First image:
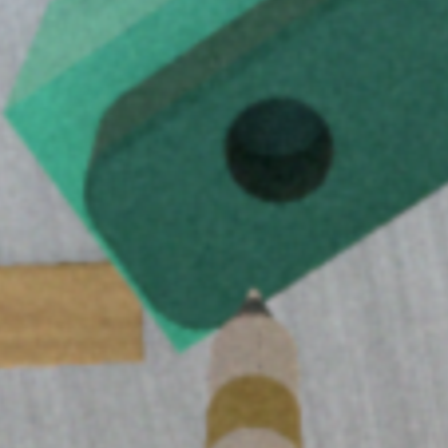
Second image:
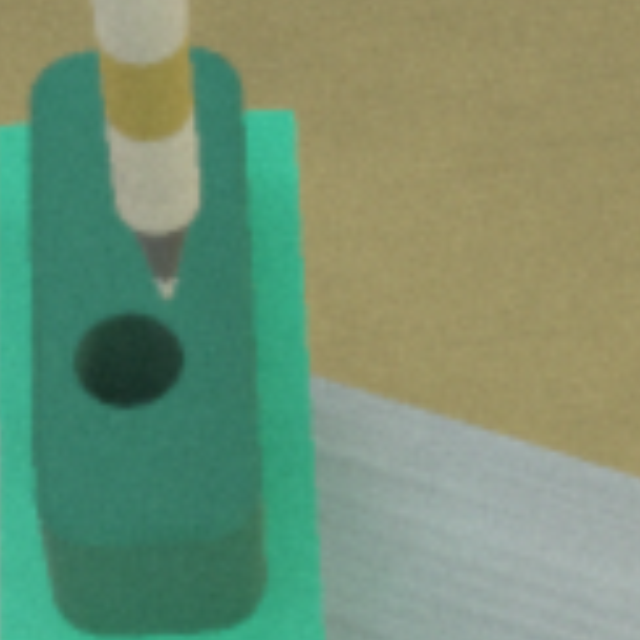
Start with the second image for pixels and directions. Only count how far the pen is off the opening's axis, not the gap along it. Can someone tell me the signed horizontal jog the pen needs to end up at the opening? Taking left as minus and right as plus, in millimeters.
-5.2 mm

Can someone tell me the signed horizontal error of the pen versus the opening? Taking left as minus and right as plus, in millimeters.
+5.2 mm

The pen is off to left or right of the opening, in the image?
Right

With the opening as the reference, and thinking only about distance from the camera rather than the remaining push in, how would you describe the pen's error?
Closer to the camera than the target
